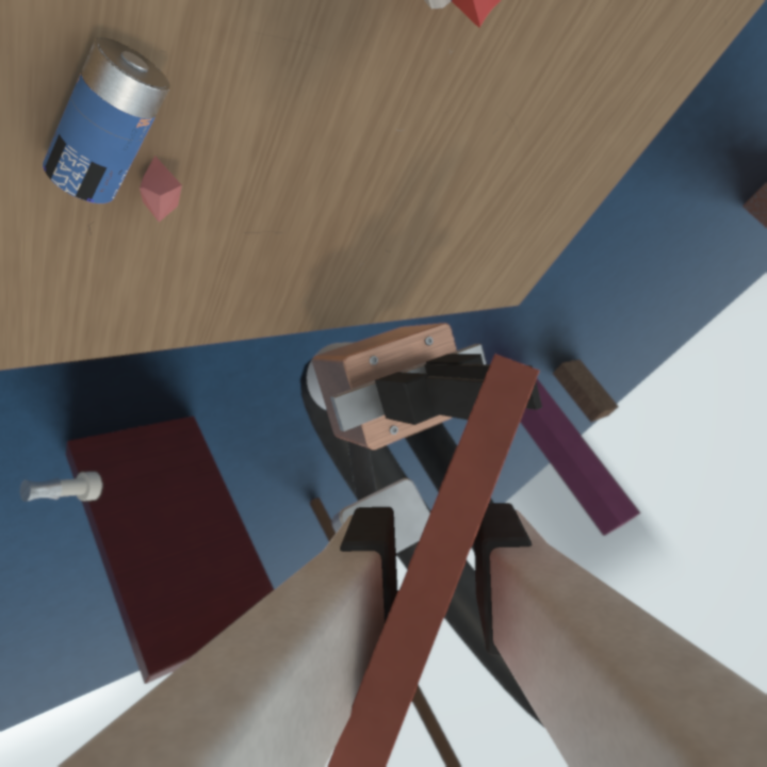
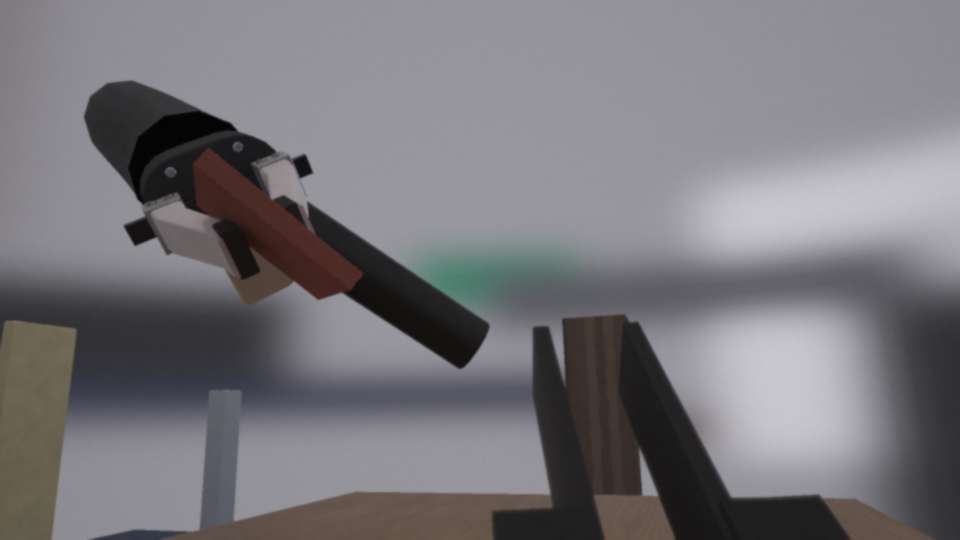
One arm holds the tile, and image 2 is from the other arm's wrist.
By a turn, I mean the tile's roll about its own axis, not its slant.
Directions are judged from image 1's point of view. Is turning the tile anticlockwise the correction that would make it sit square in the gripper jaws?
Yes
